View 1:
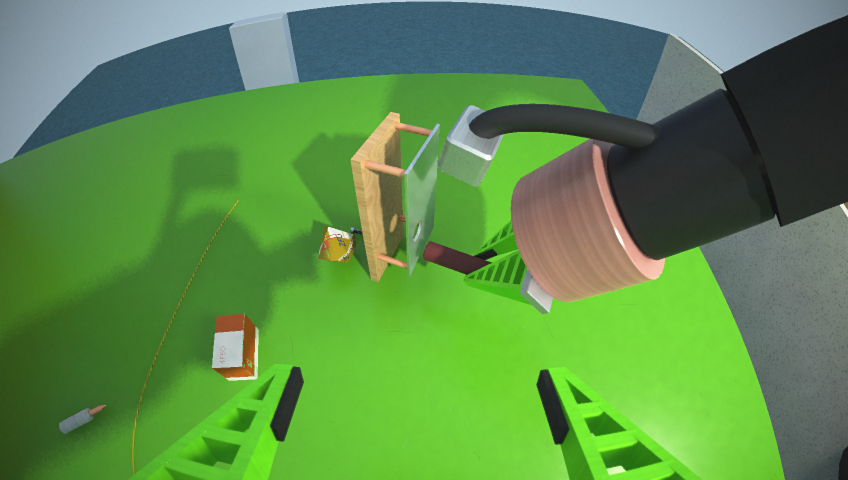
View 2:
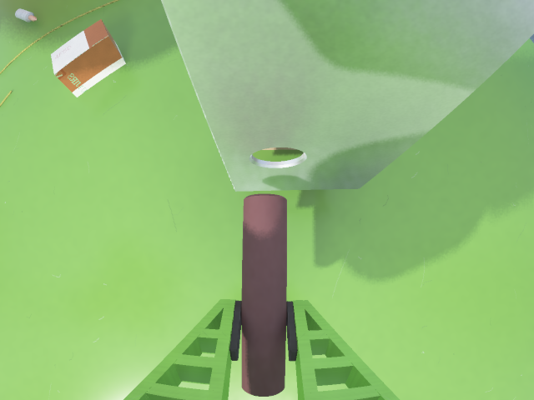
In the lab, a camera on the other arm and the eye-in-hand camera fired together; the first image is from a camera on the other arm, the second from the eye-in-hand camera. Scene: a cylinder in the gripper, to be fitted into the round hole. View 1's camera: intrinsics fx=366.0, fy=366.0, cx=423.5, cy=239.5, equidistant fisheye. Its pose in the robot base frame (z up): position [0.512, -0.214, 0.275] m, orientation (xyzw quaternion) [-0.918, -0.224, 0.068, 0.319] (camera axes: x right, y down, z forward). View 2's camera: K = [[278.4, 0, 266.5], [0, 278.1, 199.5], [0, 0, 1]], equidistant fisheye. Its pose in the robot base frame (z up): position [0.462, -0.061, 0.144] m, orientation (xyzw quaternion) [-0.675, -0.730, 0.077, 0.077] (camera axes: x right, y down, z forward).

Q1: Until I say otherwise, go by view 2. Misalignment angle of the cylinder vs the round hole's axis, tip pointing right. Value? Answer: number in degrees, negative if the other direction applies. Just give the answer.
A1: +2.1
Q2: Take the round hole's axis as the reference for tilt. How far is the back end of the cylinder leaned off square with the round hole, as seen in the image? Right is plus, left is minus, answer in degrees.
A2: -2.1°
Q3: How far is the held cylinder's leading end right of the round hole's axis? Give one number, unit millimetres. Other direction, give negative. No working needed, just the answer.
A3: -4.5
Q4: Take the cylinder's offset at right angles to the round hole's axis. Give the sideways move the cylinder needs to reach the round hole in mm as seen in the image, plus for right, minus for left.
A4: +4.5 mm
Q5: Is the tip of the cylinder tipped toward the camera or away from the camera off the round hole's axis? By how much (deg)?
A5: 0.1° away
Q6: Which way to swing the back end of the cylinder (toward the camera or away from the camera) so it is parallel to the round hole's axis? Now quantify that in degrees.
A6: 0.1° away
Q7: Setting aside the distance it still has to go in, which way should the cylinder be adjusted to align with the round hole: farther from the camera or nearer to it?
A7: Nearer
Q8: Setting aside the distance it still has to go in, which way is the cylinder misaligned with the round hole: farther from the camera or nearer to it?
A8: Farther
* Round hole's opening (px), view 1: (417, 230)
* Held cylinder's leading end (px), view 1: (426, 250)
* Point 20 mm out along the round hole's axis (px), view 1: (443, 238)
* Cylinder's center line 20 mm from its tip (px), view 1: (450, 258)
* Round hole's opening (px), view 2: (278, 158)
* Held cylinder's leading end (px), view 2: (265, 198)
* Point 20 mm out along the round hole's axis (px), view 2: (280, 224)
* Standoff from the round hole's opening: 8.8 mm
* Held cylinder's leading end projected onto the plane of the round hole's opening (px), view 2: (264, 174)
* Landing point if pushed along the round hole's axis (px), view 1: (415, 246)
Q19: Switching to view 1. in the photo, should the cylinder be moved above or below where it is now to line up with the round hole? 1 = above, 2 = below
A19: 1
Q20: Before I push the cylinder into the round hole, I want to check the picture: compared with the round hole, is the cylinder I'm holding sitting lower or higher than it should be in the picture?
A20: lower
